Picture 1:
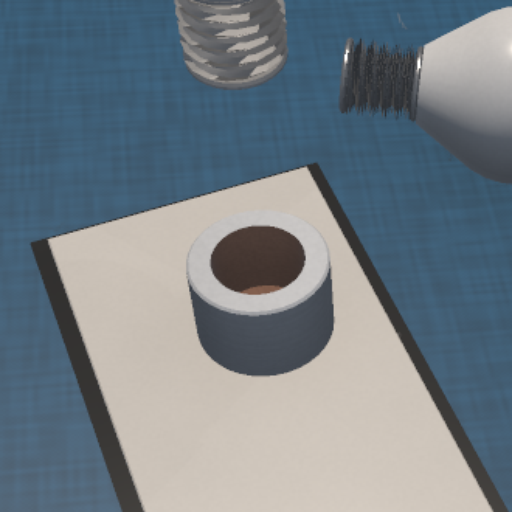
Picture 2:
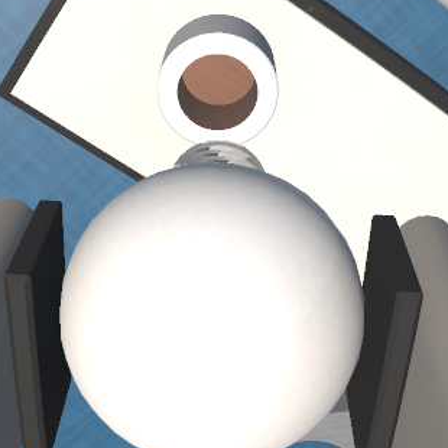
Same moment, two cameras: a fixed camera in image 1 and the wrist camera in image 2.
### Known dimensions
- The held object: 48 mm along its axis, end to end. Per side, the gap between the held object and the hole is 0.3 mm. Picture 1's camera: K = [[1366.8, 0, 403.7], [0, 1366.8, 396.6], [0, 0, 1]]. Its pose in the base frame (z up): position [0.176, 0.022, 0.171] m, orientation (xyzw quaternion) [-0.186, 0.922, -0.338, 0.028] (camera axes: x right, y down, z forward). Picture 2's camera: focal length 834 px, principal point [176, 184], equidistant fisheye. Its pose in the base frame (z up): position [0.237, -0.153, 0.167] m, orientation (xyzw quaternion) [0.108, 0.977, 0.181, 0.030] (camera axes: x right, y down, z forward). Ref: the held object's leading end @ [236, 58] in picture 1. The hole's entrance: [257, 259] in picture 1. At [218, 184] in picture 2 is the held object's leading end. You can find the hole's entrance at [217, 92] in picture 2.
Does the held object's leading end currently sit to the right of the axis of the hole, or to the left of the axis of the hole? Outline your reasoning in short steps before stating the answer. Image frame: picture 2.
Leading end at [218, 184], hole at [217, 92]
Gap along the axis ≈ 38.9 mm
Pushed straight in, it lands at [221, 94]
Its miss has a component of 4.5 px to the right
Scale that way ≈ 5.51 px/mm
Offset = 4.5 / 5.51 = 0.8 mm
Final answer: right
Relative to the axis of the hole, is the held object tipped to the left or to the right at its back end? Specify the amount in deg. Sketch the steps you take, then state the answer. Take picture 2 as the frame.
Leading end at [218, 184]
30 mm back along its center line: [212, 302]
If it were straight, that would be at [212, 302]
The difference has a component of 0.0 px to the right
At about 9.39 px/mm, that's 0.0 / 9.39 = 0.0 mm
Its back end leans asin(0.0 / 30) = 0° that way
Final answer: 0°
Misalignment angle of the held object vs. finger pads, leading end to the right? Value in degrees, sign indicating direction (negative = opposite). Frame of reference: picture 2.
0
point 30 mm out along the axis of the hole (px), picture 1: [239, 107]
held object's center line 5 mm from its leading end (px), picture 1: [232, 27]
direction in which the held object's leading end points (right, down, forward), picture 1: [0.00, 0.61, 0.79]
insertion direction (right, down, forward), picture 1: [0.00, 0.61, 0.79]
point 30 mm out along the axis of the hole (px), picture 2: [213, 157]
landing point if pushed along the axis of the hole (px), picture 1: [261, 262]
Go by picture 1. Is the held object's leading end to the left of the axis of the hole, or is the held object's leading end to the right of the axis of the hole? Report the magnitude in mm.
right, 0.4 mm
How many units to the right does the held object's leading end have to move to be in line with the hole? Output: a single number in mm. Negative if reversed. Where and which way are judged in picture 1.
-0.4
